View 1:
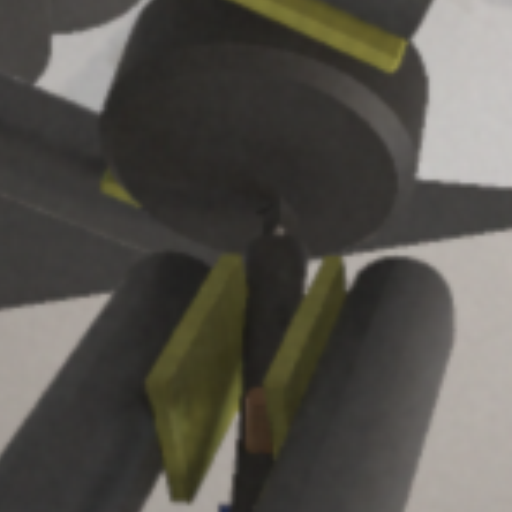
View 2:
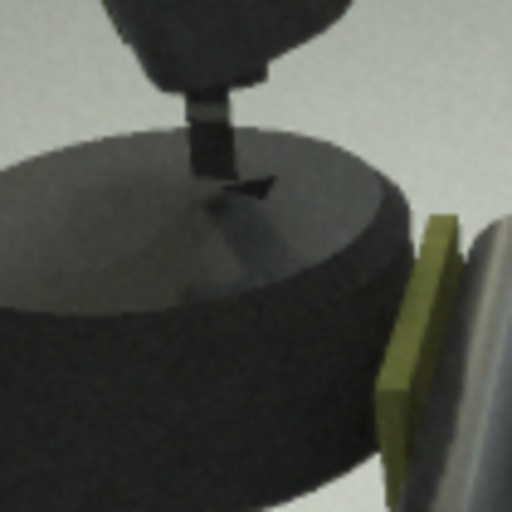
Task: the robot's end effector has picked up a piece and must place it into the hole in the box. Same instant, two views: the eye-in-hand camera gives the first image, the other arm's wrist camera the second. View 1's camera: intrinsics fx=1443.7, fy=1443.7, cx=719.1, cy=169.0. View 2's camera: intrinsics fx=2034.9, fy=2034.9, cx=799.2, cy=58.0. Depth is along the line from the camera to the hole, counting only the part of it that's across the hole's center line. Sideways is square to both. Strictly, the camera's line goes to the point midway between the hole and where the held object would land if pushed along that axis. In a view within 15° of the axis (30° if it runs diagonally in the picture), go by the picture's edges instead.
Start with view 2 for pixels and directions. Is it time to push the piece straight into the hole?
Not yet. Swing the piece's tail end 6.4 degrees toward the viewer, pivoting on its tip. Twist it 17.0 degrees clockwise, as seen from its tail end. Shift the piece 2 mm to the right and 1 mm toward the viewer. Then guide it straight in.
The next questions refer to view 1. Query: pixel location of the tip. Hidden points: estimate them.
(281,207)
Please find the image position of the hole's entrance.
(276,212)
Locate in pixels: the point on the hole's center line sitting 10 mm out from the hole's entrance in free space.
(260,276)
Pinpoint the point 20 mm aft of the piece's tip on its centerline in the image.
(270,344)
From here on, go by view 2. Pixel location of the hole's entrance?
(253,187)
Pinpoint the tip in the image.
(222,175)
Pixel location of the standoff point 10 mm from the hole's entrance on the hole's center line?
(241,64)
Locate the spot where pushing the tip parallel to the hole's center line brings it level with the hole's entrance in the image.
(223,186)
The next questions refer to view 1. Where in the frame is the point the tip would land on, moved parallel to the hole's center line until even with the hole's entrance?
(282,201)
